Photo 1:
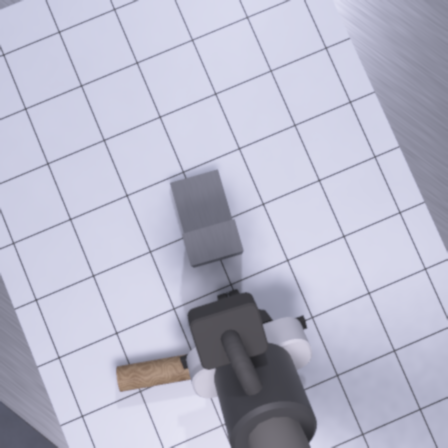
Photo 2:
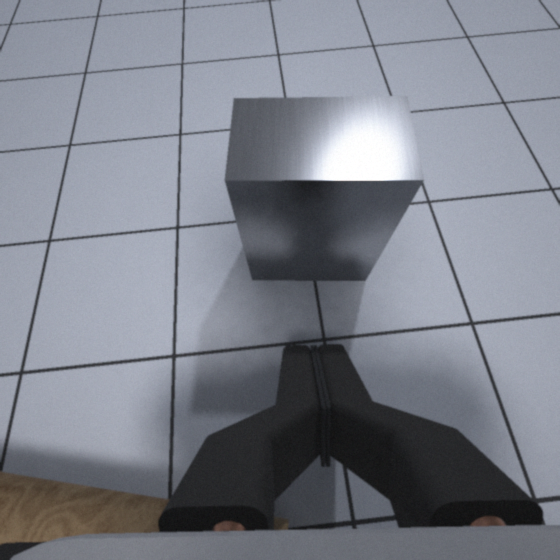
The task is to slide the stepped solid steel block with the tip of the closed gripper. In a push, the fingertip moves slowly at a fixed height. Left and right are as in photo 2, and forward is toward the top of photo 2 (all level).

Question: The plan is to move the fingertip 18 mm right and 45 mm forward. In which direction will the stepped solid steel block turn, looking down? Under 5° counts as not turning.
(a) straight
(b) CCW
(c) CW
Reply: b
